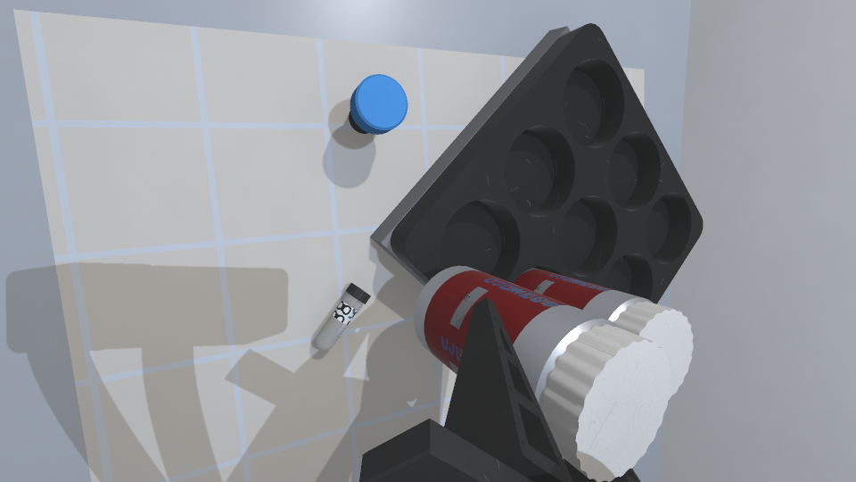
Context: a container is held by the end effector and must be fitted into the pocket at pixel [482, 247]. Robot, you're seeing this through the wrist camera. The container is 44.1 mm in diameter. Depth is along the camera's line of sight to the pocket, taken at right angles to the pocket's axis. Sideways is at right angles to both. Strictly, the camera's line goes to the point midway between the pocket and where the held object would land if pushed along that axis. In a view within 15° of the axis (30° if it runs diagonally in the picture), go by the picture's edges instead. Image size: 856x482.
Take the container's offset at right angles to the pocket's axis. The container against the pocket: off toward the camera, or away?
toward the camera

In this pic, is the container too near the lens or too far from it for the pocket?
Too near

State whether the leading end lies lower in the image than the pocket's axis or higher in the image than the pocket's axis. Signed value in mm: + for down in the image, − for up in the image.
34.4

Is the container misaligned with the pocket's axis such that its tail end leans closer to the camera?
No
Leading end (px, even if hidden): [452, 309]
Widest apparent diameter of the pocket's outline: 95 px
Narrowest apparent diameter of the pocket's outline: 78 px
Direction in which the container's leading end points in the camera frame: [-0.49, -0.15, 0.86]
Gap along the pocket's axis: 11.3 mm
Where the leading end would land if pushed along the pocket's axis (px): [441, 303]
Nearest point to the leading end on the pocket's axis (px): [495, 250]
